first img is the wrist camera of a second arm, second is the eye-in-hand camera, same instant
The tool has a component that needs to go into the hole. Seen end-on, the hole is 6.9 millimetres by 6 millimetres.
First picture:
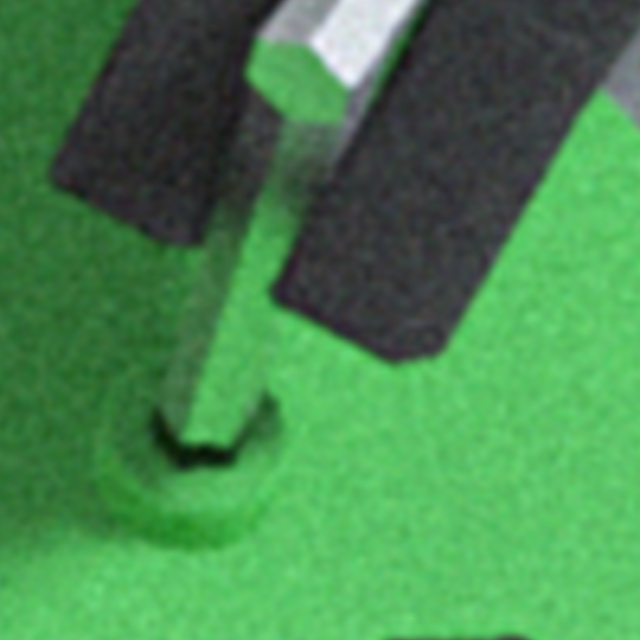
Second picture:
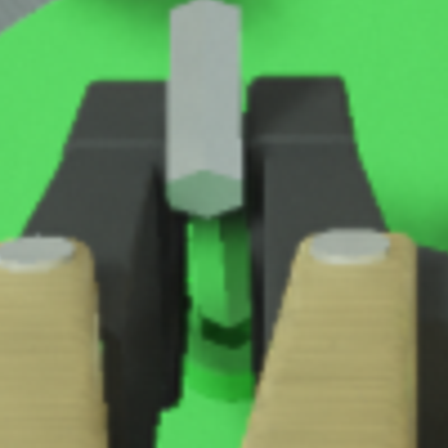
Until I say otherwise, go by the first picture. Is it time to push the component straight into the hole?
Not yet. Twist the component 7° counterclockwise, as seen from its back end. Then push it straight in.
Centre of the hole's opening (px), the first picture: [197, 429]
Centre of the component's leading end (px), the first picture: [205, 408]
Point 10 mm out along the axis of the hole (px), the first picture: [223, 344]
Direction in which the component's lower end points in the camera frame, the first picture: [0.01, 0.44, 0.90]
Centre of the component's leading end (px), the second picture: [228, 301]
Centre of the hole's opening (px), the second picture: [230, 318]
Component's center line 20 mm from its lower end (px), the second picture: [217, 177]
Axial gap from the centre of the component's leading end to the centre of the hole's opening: 2.9 mm
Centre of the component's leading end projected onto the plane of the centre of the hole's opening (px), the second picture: [229, 317]
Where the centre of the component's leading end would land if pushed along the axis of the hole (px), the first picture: [198, 431]
